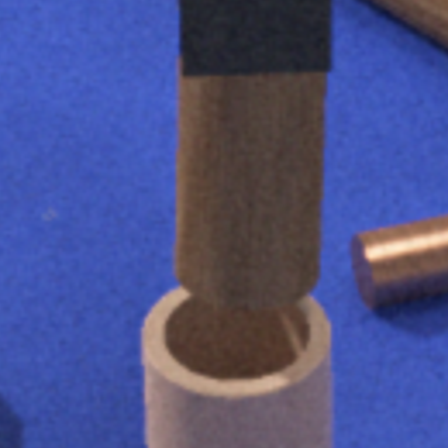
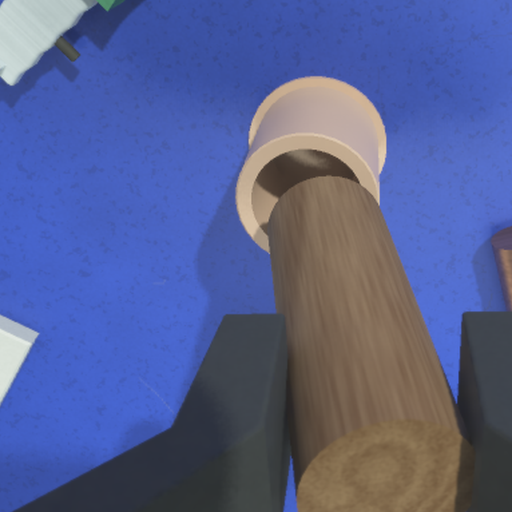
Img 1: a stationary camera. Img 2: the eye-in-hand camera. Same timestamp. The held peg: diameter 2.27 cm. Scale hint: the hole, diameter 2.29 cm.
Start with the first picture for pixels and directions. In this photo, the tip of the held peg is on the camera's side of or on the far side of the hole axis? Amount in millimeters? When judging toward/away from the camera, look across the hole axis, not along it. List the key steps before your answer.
The first picture: tip at (247, 271), hole at (236, 332)
The second picture: tip at (326, 229), hole at (307, 202)
Let g be the gap along the axis, d the offset away from the first picture's camera, and s the offset to the right in the first picture
s ≈ 1.9 mm
In the first picture it looks 9.1 mm out along the axis: 0.76 g + 0.65 d = 9.1
In the second picture it looks 4.4 mm across the axis (right is positive): 0.98 d + 0.19 s = 4.4
Solving: g = 8.4 mm, d = 4.1 mm
So: Far side, 4.1 mm

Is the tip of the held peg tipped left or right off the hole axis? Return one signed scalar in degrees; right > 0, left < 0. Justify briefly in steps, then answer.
Tip at (247, 271)
30 mm back along its center line: (251, 98)
If it were straight, that would be at (243, 116)
The difference has a component of 9.2 px right
At about 6.59 px/mm, that's 9.2 / 6.59 = 1.4 mm
Its back end leans asin(1.4 / 30) = 3° that way, so its tip points left
So: -3

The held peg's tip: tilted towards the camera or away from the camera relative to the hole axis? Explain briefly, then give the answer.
Tip at (247, 271)
30 mm back along its center line: (251, 98)
If it were straight, that would be at (243, 116)
The difference has a component of 19.6 px away from the camera
At about 4.0 px/mm, that's 19.6 / 4.0 = 4.9 mm
Its back end leans asin(4.9 / 30) = 9° that way, so its tip points towards the camera
So: Towards
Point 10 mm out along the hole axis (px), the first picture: (235, 281)
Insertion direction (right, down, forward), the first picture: [0.03, 0.87, 0.49]
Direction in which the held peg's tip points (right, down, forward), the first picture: [-0.02, 0.94, 0.34]
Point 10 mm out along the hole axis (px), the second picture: (304, 223)
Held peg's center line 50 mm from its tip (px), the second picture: (367, 395)
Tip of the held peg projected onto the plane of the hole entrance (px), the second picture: (328, 211)
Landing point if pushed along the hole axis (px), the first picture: (248, 314)

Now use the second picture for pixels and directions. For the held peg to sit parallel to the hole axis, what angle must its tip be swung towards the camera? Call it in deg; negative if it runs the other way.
-1

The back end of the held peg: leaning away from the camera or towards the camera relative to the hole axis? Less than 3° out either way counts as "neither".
neither
